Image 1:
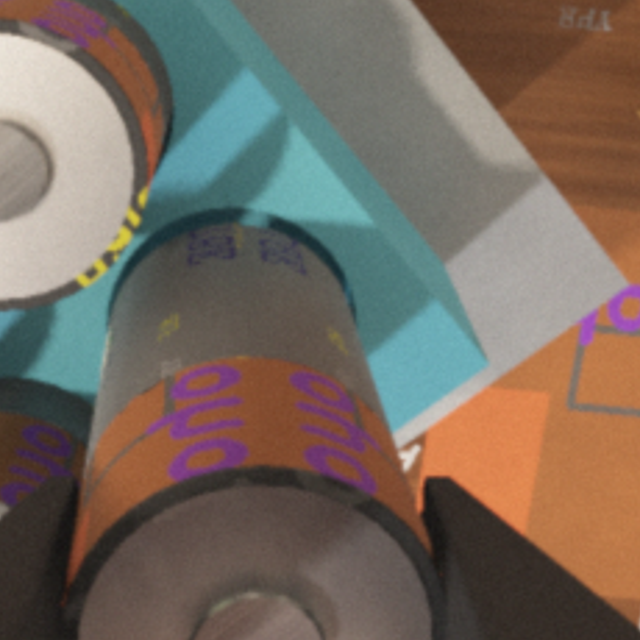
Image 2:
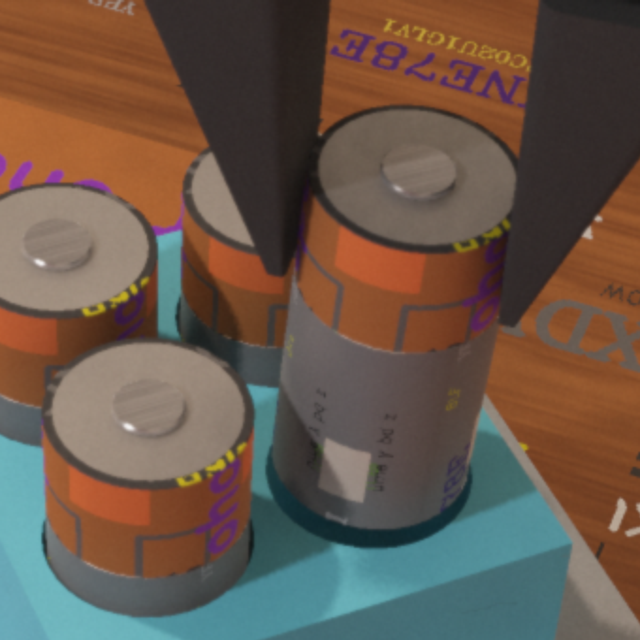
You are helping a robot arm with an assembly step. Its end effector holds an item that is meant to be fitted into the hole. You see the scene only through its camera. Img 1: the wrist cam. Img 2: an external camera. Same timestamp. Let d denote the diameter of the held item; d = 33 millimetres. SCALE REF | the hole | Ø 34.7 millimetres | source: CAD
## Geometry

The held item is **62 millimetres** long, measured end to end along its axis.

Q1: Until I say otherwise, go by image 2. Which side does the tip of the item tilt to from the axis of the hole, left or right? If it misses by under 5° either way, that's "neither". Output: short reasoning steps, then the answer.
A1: Tip at (370, 456)
50 mm back along its center line: (408, 231)
If it were straight, that would be at (392, 227)
The difference has a component of 16.7 px right
At about 6.6 px/mm, that's 16.7 / 6.6 = 2.5 mm
Its rear end leans asin(2.5 / 50) = 3° that way, so its tip points left
=> neither
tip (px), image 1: (230, 339)
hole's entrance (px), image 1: (231, 326)
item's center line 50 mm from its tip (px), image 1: (249, 565)
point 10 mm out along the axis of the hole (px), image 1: (230, 358)
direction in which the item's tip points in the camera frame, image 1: [-0.05, -0.23, 0.97]
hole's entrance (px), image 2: (369, 471)
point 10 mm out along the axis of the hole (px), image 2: (373, 429)
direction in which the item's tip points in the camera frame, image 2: [-0.10, 0.61, 0.79]
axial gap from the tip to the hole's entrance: 3.8 mm
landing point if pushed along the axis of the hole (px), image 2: (368, 471)
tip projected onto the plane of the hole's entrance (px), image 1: (231, 327)
